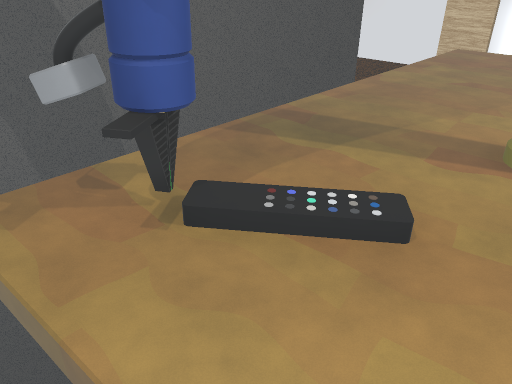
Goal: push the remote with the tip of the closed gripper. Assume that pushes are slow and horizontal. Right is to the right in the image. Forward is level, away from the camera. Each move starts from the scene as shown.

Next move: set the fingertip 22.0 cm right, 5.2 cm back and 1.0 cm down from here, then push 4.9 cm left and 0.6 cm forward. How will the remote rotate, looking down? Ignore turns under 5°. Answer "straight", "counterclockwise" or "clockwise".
straight

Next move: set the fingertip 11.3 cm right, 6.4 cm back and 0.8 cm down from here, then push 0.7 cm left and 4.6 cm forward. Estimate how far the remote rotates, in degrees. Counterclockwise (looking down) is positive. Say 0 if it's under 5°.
0

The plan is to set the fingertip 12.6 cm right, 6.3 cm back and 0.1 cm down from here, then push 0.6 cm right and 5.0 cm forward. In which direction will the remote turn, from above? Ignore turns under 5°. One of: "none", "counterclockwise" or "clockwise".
counterclockwise

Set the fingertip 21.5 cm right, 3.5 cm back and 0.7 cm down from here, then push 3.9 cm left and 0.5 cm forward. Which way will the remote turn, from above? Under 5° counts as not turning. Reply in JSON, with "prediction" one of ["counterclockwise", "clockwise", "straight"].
{"prediction": "straight"}

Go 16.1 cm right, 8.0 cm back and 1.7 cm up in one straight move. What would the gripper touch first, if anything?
The remote

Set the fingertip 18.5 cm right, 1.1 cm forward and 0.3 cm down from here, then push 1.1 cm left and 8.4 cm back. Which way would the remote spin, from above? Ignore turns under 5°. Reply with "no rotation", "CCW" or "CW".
CW

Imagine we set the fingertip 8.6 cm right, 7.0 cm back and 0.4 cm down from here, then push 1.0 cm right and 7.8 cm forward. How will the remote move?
It slides, and turns clockwise by about 35° (seen from above).

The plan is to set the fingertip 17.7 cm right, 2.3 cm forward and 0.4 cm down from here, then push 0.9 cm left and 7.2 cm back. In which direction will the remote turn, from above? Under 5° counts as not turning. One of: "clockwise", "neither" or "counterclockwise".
clockwise

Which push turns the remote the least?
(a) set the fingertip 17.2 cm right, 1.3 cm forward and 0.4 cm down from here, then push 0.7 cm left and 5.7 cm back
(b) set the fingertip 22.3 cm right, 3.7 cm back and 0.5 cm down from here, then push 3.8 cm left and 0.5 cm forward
(b)

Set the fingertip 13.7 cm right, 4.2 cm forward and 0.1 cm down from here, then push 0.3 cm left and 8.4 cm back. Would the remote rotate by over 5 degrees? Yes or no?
Yes

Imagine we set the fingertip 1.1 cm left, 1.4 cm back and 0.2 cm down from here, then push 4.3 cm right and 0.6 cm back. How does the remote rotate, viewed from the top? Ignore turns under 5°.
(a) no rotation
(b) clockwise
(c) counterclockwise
a

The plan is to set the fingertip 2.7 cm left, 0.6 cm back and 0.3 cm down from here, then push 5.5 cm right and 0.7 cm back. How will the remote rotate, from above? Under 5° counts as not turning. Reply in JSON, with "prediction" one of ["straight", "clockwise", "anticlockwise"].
{"prediction": "straight"}

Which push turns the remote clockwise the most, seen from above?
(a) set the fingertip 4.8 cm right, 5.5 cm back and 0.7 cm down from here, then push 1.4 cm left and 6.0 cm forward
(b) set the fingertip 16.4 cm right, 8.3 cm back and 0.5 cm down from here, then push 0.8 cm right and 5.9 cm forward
(a)
